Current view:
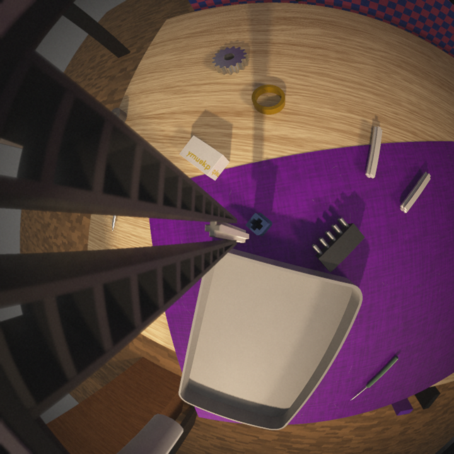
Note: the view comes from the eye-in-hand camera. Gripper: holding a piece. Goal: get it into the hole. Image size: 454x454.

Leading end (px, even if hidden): (243, 236)
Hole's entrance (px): (256, 224)
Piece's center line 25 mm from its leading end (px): (232, 233)
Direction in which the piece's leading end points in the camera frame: [0.37, 0.14, 0.92]
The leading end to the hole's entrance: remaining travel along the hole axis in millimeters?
Hard to tell from nearly end-on: probably 0 to 5 mm. A look from the side would help.
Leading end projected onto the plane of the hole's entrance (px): (243, 236)
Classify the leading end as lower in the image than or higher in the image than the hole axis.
Lower
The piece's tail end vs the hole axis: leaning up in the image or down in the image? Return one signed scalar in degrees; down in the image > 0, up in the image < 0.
-7
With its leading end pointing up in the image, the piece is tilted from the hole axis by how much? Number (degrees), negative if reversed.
-7
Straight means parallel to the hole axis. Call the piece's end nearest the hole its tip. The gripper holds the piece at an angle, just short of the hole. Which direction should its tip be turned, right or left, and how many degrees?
Left, 5 degrees
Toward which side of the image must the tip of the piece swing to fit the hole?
Left
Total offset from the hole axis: 13.6 mm
